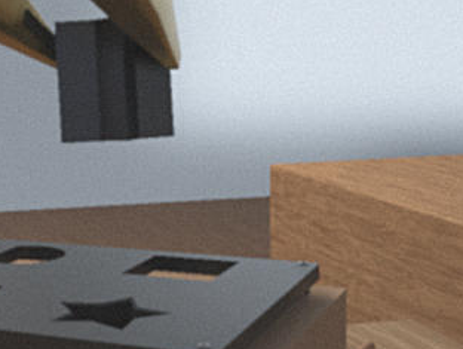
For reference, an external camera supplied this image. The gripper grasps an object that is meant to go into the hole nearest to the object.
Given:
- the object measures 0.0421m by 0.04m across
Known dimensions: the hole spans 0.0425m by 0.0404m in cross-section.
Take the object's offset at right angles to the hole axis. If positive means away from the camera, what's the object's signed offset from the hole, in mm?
+8.3 mm
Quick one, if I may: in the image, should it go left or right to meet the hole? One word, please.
left
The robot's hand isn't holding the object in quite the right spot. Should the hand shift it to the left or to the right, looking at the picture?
It should shift it to the left.
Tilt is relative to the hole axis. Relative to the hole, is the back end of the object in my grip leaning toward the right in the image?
No
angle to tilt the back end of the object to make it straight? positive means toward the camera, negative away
+4°
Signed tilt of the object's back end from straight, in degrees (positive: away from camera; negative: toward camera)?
+4°
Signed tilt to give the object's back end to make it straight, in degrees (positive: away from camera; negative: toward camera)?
-4°
